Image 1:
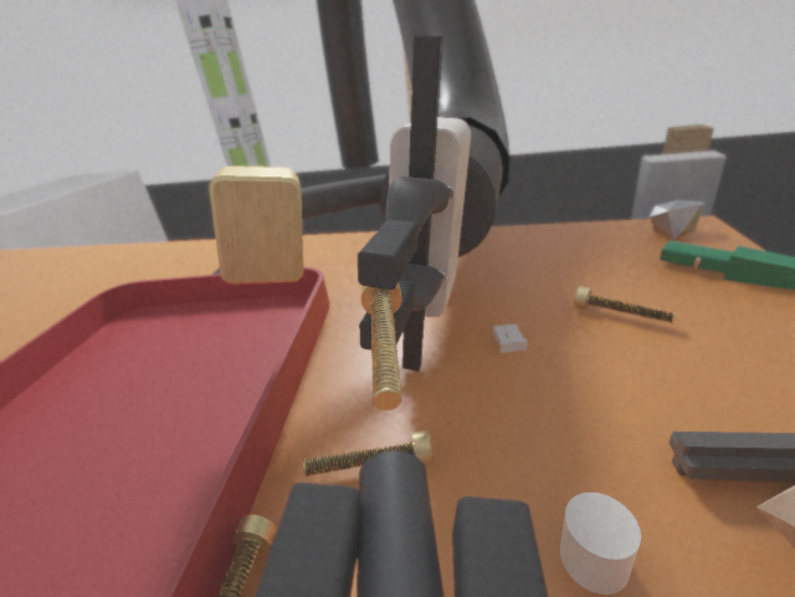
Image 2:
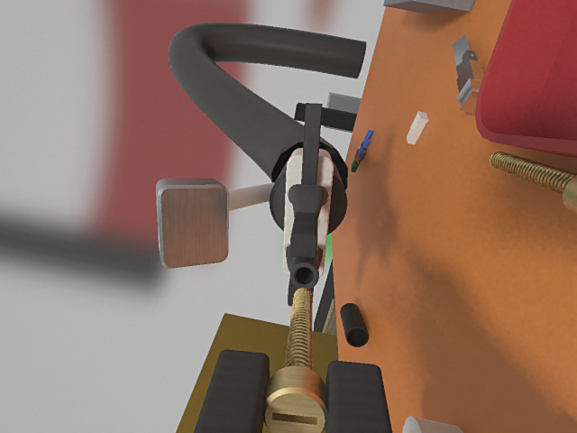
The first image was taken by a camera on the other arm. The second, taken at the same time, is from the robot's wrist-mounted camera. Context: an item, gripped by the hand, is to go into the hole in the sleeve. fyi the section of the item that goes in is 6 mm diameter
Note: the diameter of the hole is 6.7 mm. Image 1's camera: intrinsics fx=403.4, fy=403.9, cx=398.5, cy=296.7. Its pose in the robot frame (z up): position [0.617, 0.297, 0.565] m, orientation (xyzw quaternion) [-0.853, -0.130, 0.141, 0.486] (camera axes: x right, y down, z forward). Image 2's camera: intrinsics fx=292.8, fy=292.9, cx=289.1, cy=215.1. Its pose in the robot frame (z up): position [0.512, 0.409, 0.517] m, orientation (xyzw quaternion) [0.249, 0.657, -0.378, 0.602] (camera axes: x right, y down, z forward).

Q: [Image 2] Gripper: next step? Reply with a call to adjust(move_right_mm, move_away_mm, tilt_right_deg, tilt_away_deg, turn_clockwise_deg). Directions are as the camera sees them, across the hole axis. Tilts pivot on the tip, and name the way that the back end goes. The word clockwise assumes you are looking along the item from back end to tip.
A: adjust(0.0, 0.2, 0, 0, 0)
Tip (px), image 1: [387, 400]
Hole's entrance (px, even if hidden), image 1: [392, 471]
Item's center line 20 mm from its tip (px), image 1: [383, 340]
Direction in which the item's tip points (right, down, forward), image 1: [0.07, 0.50, -0.86]
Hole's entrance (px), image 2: [304, 276]
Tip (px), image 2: [303, 296]
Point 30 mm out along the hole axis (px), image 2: [301, 321]
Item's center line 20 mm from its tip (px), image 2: [300, 333]
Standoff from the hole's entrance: 15.9 mm
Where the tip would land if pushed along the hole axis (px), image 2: [304, 276]
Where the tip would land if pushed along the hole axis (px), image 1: [391, 471]

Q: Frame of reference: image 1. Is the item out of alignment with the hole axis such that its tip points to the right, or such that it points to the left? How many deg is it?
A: 0°
